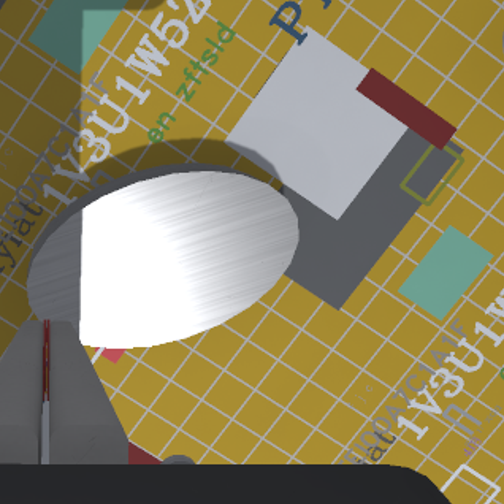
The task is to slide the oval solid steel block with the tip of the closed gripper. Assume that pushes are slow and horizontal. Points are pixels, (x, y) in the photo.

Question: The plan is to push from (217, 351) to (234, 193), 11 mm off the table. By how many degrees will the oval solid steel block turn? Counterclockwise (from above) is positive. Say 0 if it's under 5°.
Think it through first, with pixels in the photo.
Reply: In the photo, it goes mostly up.
The center of mass is at (157, 253).
The push's line passes right of the center of mass.
Pushing up, right of the center of mass, turns it counterclockwise.
Answer: 40
